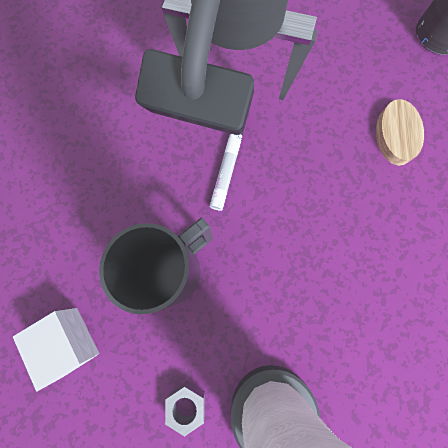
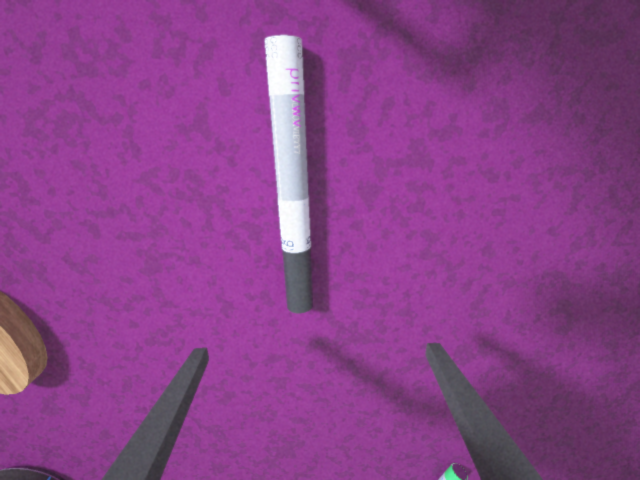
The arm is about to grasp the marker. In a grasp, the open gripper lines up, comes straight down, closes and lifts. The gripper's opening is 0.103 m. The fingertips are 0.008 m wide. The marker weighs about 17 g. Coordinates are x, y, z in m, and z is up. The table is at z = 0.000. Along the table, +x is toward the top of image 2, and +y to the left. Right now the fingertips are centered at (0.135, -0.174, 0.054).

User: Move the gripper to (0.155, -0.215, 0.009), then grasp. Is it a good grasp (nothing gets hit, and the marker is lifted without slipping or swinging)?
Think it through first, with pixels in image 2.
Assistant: Open fingertips: (298, 269) and (473, 265)
Their height above the table: 0.009 m
Way in: a finger hits the marker at (296, 270).
Answer: No

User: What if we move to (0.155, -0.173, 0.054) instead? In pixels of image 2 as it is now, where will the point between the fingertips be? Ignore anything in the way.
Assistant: (316, 314)

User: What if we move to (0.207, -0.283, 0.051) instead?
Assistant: (591, 198)

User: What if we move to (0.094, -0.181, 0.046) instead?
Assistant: (330, 398)

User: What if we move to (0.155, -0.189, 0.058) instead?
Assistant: (351, 320)

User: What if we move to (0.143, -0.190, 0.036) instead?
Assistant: (347, 313)

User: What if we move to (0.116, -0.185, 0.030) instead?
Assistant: (337, 345)

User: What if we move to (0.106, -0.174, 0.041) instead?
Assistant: (317, 374)
